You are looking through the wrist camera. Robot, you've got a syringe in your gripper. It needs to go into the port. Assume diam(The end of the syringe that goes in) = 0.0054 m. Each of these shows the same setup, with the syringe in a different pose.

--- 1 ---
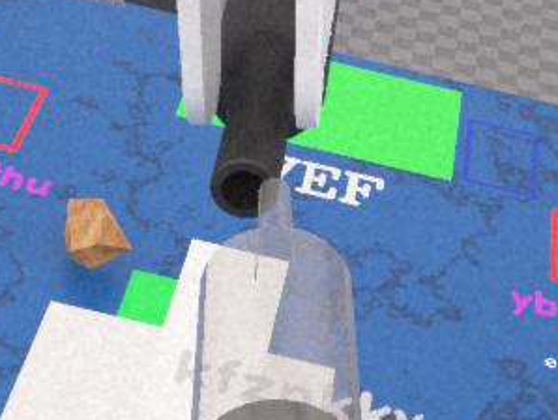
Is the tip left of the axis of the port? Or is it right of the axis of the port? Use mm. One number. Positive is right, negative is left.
4
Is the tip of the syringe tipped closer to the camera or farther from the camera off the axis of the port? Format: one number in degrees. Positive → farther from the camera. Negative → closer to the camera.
2
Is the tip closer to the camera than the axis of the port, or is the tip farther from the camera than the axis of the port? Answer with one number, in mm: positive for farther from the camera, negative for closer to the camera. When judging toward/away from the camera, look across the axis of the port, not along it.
-2
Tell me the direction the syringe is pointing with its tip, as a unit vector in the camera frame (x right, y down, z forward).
[0.02, -0.72, 0.69]

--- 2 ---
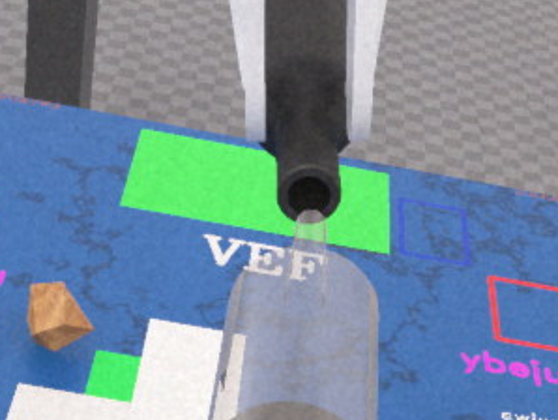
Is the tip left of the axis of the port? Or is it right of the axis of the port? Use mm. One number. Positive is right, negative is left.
0
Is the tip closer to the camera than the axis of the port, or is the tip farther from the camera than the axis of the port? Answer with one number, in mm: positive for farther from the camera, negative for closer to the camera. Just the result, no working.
0
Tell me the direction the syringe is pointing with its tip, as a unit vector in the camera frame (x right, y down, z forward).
[0.10, -0.67, 0.74]

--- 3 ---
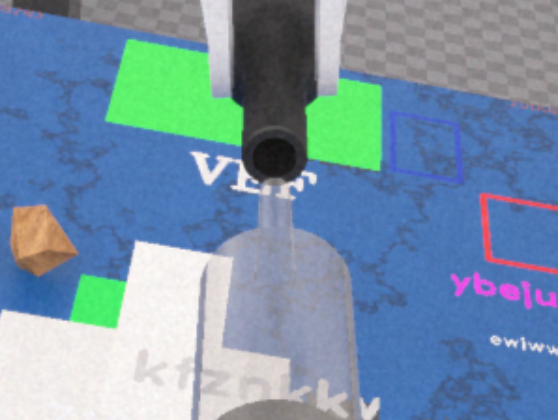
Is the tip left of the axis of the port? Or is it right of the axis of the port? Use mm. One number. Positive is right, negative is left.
0
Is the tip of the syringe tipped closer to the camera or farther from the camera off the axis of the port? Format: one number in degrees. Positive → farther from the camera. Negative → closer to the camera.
0
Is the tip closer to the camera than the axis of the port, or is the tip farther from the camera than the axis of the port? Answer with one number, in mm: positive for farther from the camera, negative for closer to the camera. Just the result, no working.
0
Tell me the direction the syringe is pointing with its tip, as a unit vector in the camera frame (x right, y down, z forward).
[0.02, -0.72, 0.69]

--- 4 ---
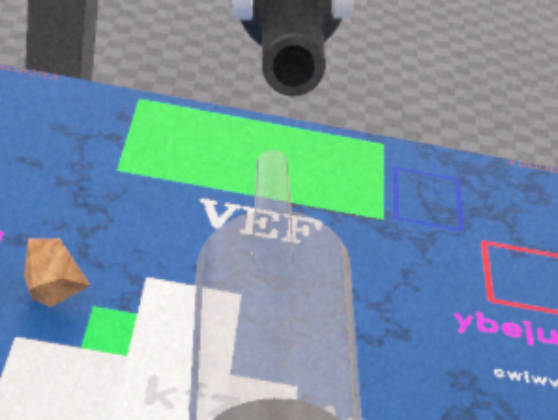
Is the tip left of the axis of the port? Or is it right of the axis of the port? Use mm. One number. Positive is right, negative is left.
-3
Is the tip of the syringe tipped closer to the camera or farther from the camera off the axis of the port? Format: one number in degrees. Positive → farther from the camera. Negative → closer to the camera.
-9
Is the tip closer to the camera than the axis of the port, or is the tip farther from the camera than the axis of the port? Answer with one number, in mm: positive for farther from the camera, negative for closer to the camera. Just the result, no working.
3
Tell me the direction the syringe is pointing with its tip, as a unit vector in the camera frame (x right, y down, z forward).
[0.02, -0.77, 0.64]

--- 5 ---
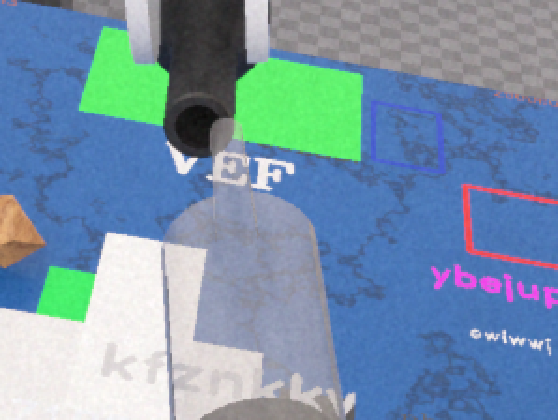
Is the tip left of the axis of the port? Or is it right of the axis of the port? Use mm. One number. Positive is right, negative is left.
4
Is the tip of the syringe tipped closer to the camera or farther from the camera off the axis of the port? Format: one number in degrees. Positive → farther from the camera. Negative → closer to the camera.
-8
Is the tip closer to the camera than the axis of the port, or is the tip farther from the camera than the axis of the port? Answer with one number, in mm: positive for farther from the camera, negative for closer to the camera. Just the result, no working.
0
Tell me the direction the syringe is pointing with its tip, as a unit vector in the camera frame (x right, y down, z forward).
[-0.07, -0.82, 0.57]

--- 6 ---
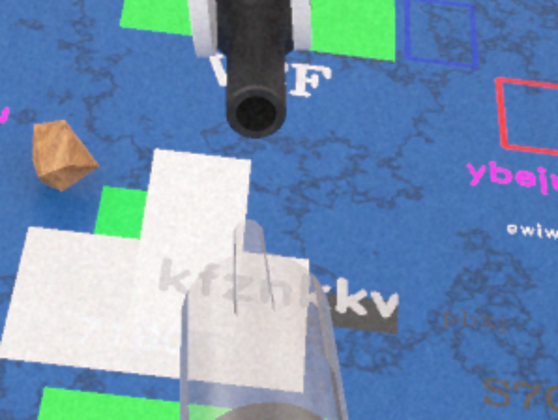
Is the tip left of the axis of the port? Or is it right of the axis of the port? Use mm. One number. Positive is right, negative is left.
-1
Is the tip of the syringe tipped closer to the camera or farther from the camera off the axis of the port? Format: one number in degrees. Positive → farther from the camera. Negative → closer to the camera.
12
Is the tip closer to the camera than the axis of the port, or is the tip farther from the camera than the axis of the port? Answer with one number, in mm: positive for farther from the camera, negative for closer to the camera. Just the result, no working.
0
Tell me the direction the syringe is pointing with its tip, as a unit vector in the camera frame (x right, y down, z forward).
[-0.03, -0.65, 0.76]

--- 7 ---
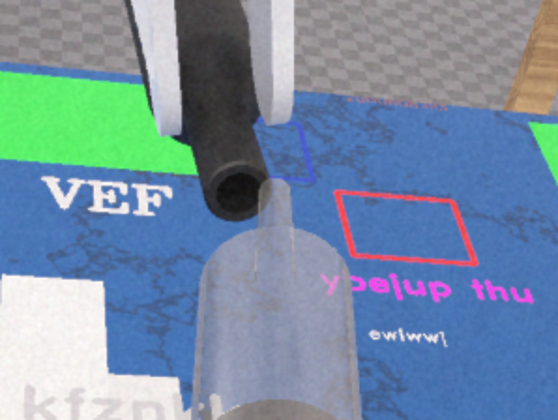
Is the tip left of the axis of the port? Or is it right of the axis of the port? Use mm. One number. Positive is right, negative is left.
5
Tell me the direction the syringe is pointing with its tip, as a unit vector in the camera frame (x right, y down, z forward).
[0.02, -0.72, 0.69]

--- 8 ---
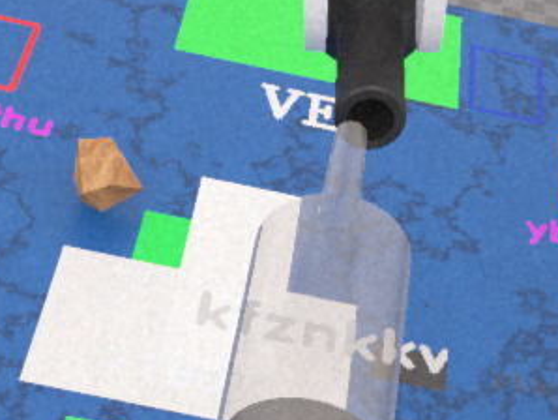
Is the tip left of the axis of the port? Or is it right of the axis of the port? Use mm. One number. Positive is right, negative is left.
-3
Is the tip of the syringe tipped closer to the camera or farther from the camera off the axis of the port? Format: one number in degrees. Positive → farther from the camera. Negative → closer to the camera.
-5
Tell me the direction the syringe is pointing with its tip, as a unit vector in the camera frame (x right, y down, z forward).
[0.16, -0.81, 0.57]
